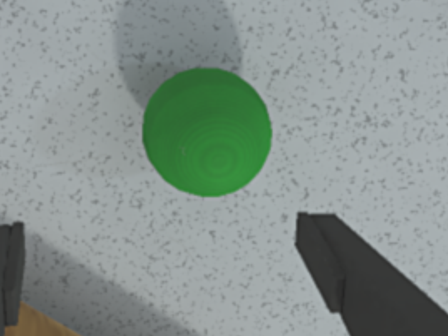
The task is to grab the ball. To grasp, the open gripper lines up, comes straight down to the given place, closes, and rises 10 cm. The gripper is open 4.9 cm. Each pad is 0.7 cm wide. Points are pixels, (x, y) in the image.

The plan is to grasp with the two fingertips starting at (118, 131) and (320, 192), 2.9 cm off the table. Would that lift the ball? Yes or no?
No
